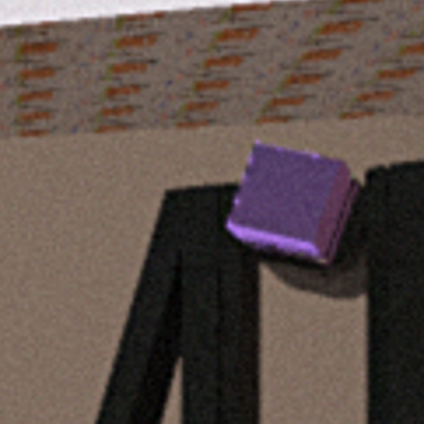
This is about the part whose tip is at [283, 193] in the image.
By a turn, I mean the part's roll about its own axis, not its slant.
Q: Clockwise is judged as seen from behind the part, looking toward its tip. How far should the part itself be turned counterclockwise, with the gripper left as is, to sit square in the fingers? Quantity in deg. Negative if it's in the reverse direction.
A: -19
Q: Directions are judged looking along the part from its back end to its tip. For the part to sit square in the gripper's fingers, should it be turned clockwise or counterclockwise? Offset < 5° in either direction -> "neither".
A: Clockwise
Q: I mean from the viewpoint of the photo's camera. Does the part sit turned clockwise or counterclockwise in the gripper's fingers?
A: Clockwise
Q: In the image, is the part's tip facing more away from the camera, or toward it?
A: Toward
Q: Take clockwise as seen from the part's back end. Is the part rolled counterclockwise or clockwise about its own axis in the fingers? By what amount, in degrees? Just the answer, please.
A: 19° counterclockwise
